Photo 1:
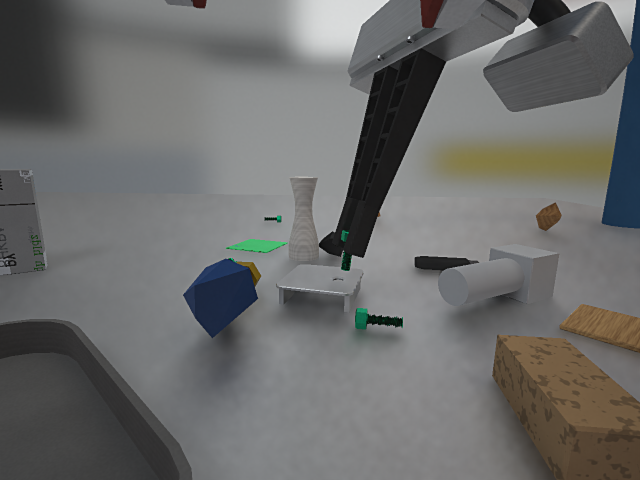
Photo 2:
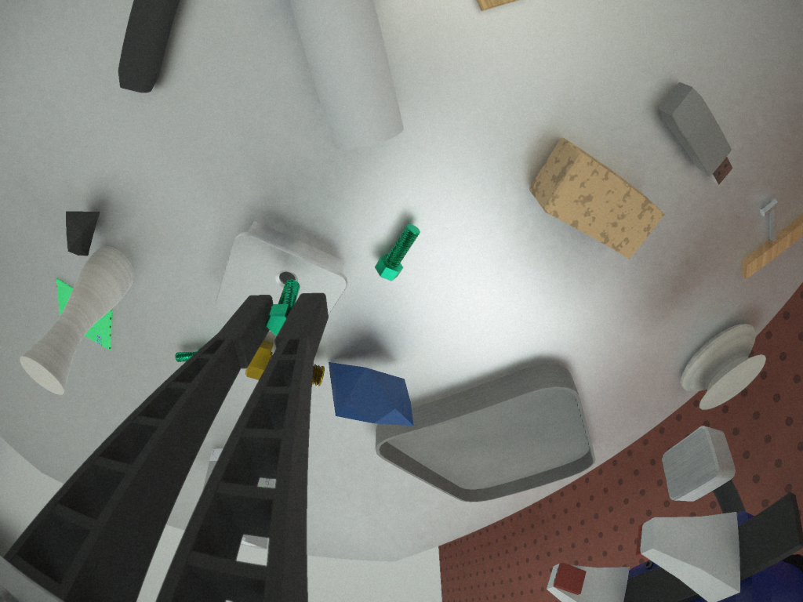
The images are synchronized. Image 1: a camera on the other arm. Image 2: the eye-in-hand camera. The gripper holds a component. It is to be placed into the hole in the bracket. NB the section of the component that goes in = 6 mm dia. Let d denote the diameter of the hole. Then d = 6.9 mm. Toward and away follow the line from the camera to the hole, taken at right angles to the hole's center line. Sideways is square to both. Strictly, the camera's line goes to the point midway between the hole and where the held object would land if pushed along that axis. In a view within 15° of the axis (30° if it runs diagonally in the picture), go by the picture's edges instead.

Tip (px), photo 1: (345,269)
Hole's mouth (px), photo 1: (338,278)
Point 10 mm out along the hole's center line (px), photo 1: (338,263)
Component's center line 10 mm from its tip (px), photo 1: (347,253)
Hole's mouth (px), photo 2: (286,279)
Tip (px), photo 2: (292,285)
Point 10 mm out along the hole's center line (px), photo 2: (281,296)
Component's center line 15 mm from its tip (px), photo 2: (284,309)
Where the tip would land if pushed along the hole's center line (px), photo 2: (296,273)
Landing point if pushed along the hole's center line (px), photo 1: (345,280)
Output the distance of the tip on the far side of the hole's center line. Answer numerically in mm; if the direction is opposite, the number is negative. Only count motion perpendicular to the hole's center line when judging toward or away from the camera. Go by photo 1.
-3.3
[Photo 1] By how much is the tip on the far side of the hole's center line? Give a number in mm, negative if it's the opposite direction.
-3.3
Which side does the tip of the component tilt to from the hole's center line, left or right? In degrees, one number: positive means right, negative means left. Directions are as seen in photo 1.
-7
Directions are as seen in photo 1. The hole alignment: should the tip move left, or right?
Left
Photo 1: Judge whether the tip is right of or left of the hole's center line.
Right
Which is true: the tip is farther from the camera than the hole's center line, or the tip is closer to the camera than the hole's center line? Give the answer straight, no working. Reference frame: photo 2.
Closer
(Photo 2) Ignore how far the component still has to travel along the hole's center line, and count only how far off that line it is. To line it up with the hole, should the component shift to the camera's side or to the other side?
the other side
